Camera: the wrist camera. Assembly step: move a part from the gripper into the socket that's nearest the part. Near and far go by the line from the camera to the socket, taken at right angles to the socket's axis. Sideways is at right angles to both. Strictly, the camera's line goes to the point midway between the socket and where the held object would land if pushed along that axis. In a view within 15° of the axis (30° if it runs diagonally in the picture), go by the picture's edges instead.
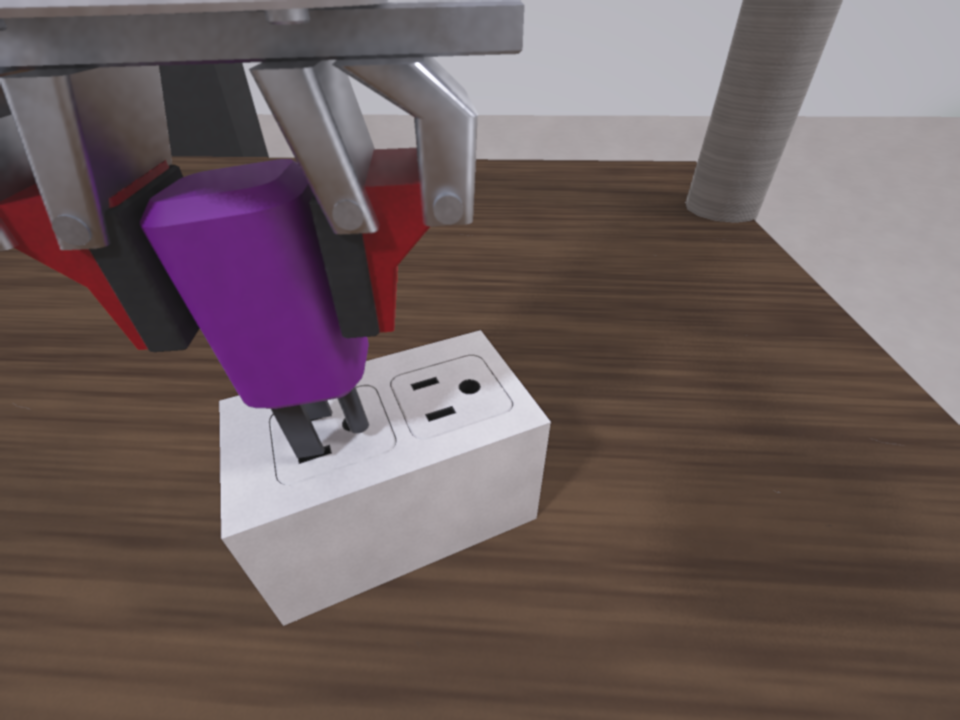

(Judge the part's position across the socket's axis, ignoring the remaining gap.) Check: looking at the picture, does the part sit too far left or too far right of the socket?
Too far right
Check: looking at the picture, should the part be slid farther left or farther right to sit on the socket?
Farther left
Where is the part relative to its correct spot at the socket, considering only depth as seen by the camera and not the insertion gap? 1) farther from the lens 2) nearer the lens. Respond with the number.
2
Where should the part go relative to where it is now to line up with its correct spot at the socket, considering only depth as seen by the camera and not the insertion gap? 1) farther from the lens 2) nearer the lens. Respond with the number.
1
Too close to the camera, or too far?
Too close.
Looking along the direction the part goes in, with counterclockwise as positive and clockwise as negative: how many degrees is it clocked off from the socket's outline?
-18°
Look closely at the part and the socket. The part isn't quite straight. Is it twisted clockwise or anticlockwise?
clockwise
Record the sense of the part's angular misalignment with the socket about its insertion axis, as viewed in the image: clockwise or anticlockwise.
clockwise
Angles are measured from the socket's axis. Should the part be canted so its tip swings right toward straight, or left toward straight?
Left
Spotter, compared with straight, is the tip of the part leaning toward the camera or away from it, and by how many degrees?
Toward the camera, 5°
